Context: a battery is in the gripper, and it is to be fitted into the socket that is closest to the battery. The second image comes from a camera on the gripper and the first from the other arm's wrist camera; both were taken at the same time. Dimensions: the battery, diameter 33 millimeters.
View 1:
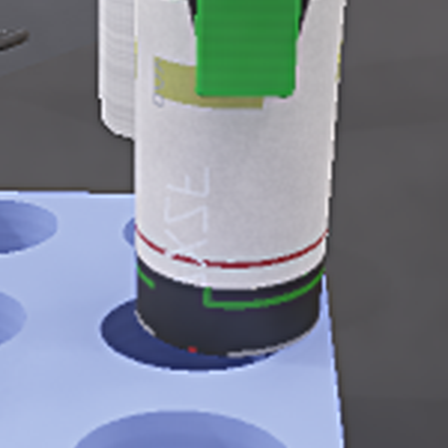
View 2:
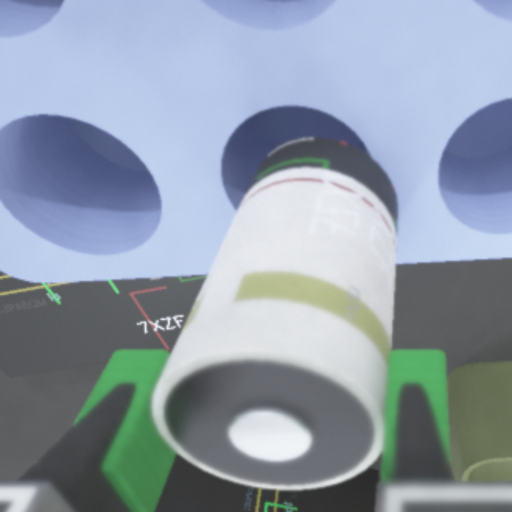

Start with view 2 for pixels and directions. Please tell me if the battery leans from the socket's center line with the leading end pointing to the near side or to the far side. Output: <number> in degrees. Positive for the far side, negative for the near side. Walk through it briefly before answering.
Leading end at [325, 206]
50 mm back along its center line: [285, 373]
If it were straight, that would be at [313, 372]
The difference has a component of 4.4 px to the far side
At about 4.25 px/mm, that's 4.4 / 4.25 = 1.0 mm
Its tail end leans asin(1.0 / 50) = 1° that way, so its leading end points to the near side
So: -1
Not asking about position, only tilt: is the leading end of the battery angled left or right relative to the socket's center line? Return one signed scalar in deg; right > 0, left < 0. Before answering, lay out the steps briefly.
Leading end at [325, 206]
50 mm back along its center line: [285, 373]
If it were straight, that would be at [313, 372]
The difference has a component of 28.0 px left
At about 6.44 px/mm, that's 28.0 / 6.44 = 4.3 mm
Its tail end leans asin(4.3 / 50) = 5° that way, so its leading end points right
So: 5
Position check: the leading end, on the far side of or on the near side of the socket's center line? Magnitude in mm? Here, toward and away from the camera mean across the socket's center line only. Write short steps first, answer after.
View 2: leading end at [325, 206], socket at [300, 181]
View 1: leading end at [227, 310], socket at [194, 328]
Let g be the gap along the axis, d the offset away from view 2's camera, and s the offset to the right in view 2
s ≈ 6.1 mm
In view 2 it looks 4.3 mm out along the axis: 0.49 g + 0.87 d - 0.04 s = 4.3
In view 1 it looks 3.4 mm out along the axis: 0.9 g - 0.11 d + 0.41 s = 3.4
Solving: g = 1.5 mm, d = 4.4 mm
So: 4.4 mm to the far side
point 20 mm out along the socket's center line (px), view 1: [196, 223]
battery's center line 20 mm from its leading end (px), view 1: [231, 209]
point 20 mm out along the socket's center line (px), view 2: [292, 232]
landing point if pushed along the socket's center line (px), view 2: [326, 203]
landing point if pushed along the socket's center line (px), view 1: [227, 317]
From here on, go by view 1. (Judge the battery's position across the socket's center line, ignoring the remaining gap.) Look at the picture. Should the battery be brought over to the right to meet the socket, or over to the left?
left
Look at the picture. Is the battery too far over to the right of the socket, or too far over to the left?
right
